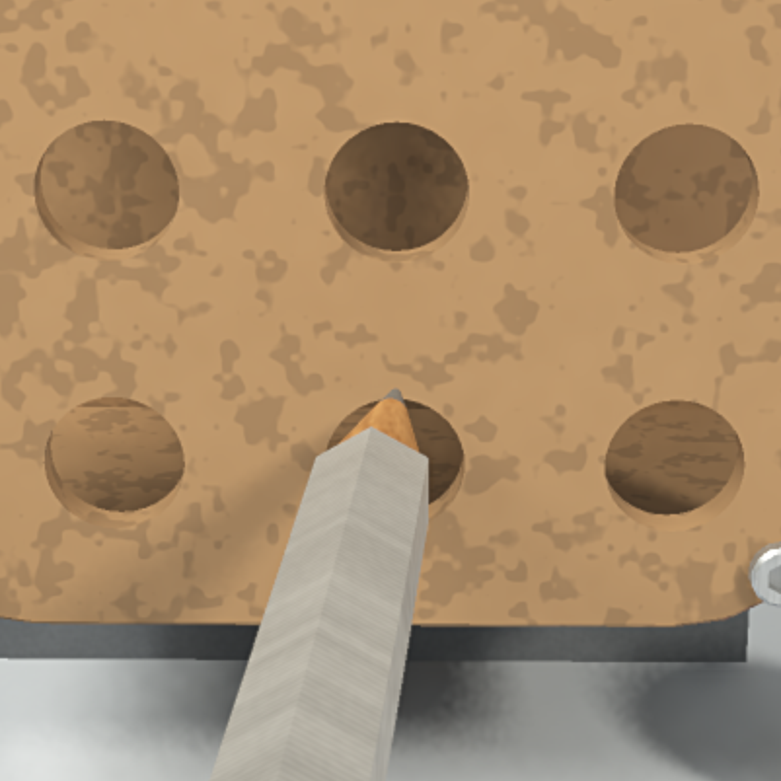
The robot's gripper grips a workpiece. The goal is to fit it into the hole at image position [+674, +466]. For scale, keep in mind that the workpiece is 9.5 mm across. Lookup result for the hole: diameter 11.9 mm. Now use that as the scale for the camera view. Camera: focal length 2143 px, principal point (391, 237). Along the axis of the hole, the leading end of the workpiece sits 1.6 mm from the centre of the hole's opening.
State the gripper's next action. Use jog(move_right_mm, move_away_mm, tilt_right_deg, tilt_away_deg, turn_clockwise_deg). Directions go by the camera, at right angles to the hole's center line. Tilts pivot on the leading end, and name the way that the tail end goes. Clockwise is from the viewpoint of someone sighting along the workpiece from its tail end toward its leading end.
jog(21.9, 11.6, 4, 2, 0)
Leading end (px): (395, 393)
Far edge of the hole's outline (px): (685, 530)
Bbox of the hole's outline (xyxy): [604, 400, 744, 530]
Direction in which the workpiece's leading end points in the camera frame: [0.08, -0.24, 0.97]
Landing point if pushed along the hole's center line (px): (395, 387)
